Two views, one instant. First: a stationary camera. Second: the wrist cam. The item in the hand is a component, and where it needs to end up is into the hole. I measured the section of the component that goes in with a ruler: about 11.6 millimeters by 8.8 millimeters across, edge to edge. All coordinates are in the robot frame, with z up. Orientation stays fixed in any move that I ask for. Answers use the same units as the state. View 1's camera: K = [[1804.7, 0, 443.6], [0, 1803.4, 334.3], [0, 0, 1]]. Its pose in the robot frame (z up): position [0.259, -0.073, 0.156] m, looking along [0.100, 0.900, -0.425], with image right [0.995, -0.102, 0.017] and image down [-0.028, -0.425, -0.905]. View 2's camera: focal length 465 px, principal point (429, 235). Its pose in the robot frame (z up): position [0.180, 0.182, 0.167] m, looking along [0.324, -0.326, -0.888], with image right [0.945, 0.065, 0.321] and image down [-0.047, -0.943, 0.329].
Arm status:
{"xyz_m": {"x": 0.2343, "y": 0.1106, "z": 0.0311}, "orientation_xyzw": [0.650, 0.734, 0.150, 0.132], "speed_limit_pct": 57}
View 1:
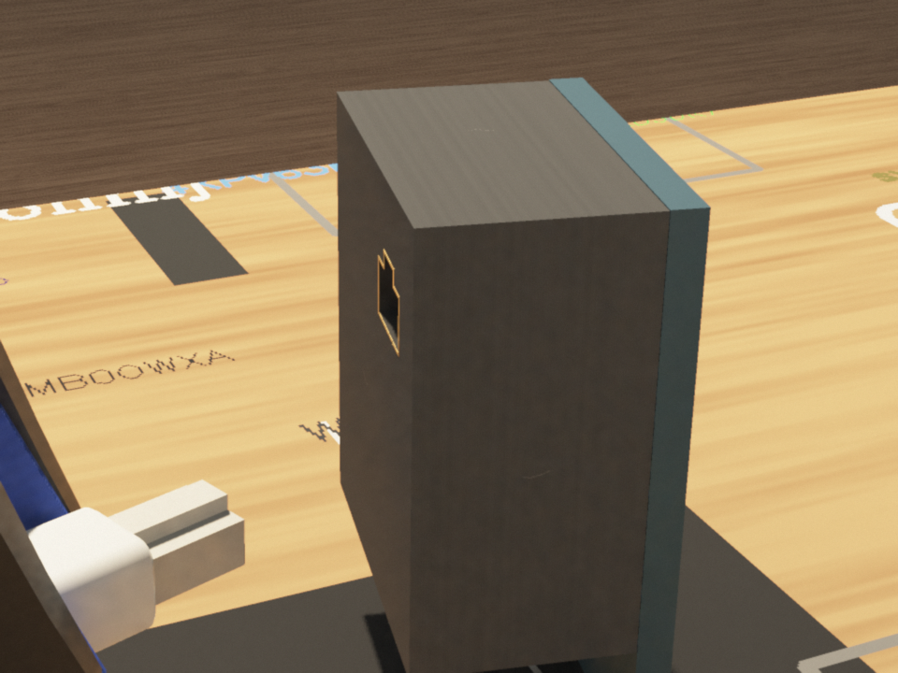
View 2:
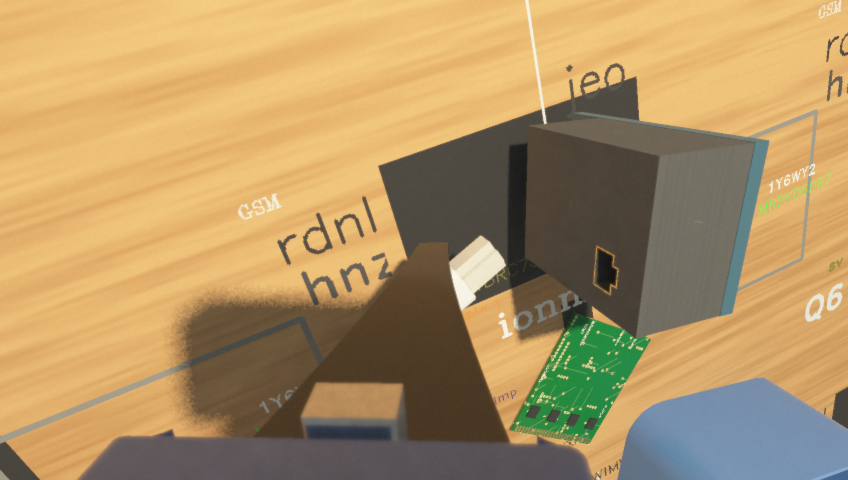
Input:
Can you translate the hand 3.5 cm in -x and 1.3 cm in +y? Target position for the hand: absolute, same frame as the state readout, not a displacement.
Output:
{"x": 0.1993, "y": 0.1236, "z": 0.0311}
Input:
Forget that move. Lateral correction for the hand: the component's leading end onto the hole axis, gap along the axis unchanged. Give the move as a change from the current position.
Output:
{"x": -0.0001, "y": 0.0004, "z": 0.0286}
